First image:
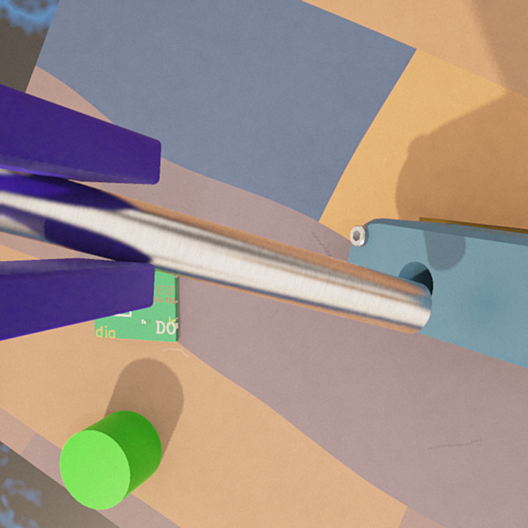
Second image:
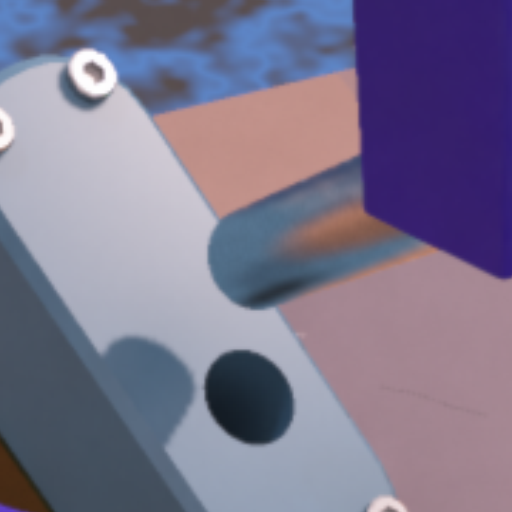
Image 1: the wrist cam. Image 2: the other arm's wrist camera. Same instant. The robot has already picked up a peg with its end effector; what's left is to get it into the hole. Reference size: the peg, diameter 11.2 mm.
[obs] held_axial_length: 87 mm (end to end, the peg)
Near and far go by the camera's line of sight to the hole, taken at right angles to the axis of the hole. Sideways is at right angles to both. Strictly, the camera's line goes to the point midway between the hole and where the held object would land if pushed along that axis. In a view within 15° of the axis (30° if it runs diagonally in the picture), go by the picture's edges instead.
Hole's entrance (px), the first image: x=414, y=285
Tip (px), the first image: x=413, y=308
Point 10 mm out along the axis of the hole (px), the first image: x=385, y=285
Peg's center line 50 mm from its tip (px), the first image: x=203, y=251
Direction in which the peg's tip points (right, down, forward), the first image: [0.87, 0.24, 0.43]
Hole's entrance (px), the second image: x=249, y=397
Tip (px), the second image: x=254, y=258
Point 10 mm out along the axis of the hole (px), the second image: x=286, y=367
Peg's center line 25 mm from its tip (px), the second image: x=343, y=223
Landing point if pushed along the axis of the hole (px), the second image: x=209, y=300
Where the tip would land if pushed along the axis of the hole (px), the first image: x=451, y=307
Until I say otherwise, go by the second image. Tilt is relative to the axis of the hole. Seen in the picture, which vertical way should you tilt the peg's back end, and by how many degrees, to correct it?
Up, 8°
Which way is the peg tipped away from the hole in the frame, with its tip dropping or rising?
rising
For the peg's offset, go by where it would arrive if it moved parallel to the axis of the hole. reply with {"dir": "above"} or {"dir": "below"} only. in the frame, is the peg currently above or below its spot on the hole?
{"dir": "above"}
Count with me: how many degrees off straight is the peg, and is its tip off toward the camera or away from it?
13 degrees, away from the camera.
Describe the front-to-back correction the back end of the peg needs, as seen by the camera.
Leaning away from the camera
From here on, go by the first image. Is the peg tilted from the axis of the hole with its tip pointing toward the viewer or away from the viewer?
Toward
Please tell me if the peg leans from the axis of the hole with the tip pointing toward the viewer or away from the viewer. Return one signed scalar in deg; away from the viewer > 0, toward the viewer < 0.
-8
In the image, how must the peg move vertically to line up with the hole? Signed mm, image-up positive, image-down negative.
+5 mm
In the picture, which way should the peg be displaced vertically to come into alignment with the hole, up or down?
Up
